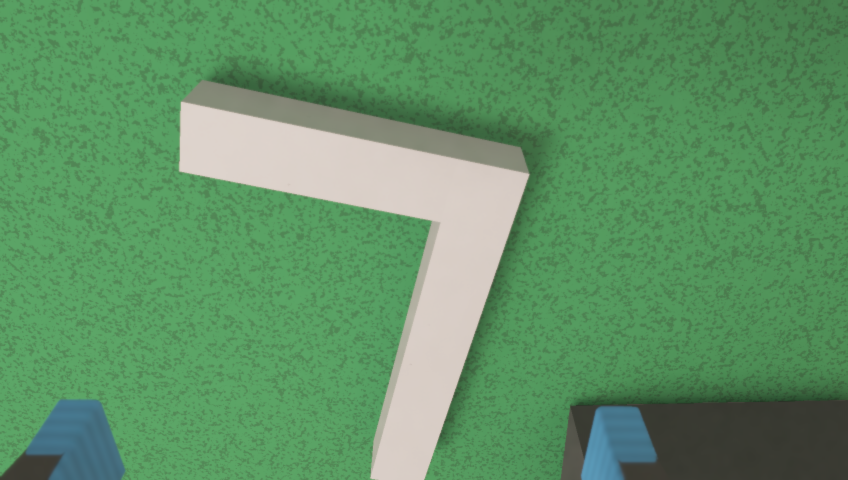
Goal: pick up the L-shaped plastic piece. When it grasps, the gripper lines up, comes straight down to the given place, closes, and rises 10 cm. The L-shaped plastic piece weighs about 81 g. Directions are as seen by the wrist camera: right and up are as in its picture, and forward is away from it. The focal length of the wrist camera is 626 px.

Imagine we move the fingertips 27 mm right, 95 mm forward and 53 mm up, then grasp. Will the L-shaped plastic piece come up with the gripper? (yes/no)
no

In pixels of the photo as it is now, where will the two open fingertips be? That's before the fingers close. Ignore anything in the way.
(356, 164) and (595, 168)

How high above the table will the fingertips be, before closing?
9 mm

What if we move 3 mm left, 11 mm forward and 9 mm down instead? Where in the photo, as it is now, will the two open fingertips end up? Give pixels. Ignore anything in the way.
(131, 467) and (554, 472)

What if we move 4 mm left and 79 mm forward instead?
(239, 347) and (499, 351)

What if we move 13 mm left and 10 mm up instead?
(31, 374) and (504, 380)

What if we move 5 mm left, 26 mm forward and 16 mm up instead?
(154, 314) and (528, 319)
